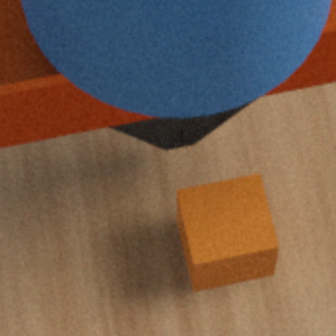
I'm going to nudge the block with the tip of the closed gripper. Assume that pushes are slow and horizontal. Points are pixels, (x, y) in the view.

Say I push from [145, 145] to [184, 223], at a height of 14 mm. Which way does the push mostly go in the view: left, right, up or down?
down

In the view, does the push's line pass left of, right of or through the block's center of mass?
Left of it

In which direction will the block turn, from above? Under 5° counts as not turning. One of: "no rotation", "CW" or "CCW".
CCW
